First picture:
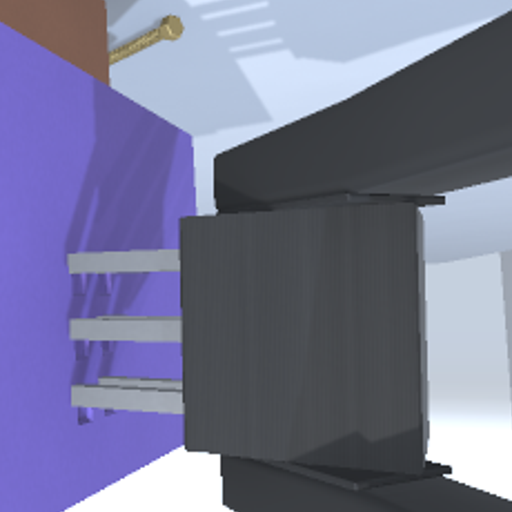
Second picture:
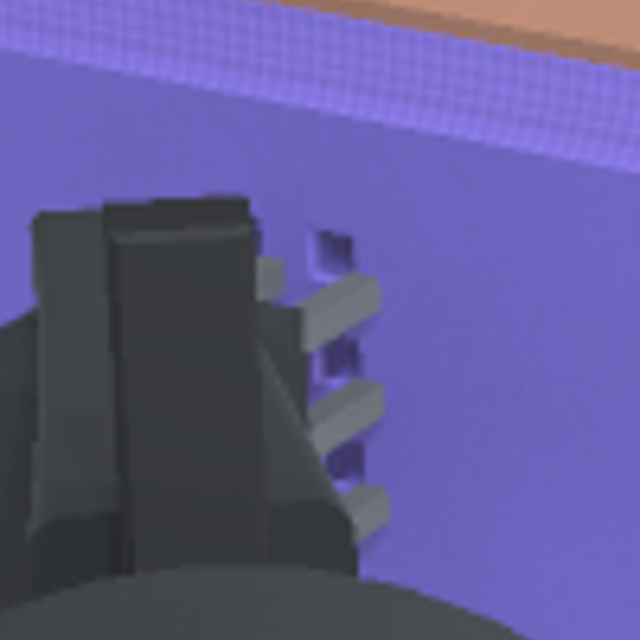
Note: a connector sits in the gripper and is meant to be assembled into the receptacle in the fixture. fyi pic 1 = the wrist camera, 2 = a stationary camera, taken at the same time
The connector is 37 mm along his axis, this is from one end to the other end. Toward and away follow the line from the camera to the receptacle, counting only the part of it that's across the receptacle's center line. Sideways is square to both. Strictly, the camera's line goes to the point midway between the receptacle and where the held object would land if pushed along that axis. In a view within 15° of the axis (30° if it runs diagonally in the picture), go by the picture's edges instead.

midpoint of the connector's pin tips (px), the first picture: [88, 326]
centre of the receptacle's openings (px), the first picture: [95, 341]
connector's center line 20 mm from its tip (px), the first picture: [248, 329]
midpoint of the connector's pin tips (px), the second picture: [322, 387]
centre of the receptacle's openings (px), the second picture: [289, 350]
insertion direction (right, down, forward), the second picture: [0.57, -0.21, 0.79]
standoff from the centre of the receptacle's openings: 0.5 mm
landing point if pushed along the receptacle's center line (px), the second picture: [326, 384]
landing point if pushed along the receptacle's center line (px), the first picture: [84, 327]

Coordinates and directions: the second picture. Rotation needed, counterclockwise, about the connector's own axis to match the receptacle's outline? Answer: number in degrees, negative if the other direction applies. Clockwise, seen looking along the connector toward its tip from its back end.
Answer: -1

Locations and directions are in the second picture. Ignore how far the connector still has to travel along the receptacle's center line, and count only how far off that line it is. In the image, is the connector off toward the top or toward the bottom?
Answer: Bottom

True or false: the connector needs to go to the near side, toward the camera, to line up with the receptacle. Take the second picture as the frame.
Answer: False

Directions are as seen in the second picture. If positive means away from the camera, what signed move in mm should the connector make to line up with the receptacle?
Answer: +1.1 mm

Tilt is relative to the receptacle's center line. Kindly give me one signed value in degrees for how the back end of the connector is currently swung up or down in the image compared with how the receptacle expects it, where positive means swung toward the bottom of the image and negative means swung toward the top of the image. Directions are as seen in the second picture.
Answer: -2°

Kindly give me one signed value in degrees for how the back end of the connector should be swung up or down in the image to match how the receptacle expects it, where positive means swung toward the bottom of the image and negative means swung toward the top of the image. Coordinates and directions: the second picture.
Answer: +2°

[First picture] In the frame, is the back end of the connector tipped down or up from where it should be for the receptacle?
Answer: down

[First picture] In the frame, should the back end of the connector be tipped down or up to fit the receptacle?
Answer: up
